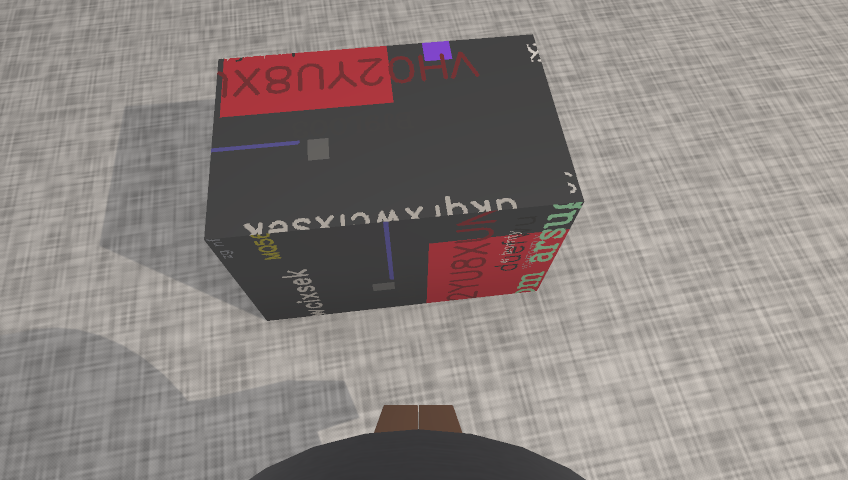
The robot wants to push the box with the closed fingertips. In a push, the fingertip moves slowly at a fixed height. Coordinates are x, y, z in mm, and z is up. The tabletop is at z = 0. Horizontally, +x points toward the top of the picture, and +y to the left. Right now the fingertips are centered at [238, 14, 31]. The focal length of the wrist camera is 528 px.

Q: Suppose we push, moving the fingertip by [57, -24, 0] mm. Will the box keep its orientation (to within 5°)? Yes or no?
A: No

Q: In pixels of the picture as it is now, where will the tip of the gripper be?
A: [499, 222]

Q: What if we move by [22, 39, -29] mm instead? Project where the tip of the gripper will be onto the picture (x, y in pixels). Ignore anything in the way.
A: [292, 363]

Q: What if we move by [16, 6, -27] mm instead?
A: [398, 384]

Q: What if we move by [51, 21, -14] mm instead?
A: [352, 259]

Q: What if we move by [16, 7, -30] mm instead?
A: [396, 383]

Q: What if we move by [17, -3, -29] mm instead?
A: [428, 380]

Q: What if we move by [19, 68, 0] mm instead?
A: [155, 349]
